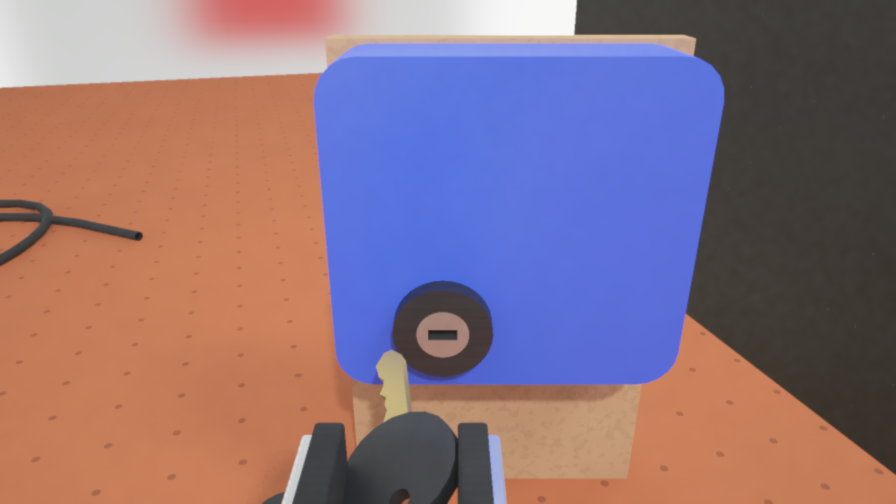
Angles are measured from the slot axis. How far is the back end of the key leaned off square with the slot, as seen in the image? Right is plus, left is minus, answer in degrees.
9°
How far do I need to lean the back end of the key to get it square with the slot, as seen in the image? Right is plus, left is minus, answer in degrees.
-9°
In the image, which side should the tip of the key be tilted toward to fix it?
Right
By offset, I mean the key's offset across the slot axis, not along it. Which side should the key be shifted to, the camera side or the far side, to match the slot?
The camera side, 2 mm.
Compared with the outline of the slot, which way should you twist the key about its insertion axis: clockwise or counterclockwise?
Twist it clockwise.
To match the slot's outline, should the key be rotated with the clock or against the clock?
with
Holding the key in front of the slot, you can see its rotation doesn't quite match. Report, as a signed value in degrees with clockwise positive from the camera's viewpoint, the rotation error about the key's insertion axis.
-26 degrees
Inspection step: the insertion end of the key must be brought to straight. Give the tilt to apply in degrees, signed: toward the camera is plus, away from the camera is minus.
-7°
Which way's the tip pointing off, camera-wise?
Toward the camera.
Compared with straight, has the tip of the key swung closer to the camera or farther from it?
closer
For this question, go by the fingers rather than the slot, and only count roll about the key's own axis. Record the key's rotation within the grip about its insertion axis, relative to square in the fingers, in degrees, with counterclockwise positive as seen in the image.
+26°
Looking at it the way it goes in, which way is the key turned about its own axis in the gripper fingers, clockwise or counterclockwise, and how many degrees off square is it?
26° counterclockwise
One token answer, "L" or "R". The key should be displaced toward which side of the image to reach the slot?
R
